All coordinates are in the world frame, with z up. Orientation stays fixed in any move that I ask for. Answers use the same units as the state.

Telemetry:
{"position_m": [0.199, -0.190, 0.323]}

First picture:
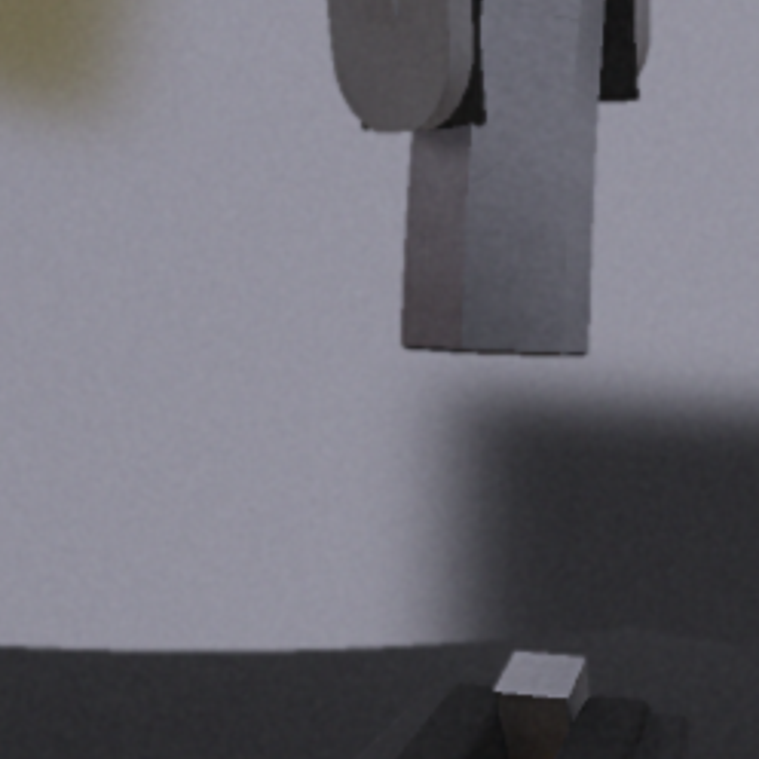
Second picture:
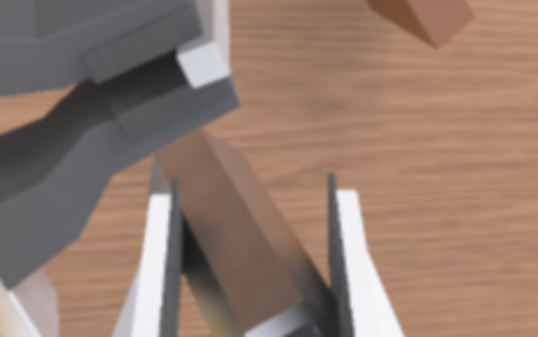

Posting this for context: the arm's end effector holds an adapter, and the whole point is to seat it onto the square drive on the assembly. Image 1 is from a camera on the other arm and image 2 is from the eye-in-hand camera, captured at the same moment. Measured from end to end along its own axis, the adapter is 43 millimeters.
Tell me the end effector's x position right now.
0.199 m
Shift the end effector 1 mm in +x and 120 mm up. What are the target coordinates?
[0.200, -0.190, 0.443]
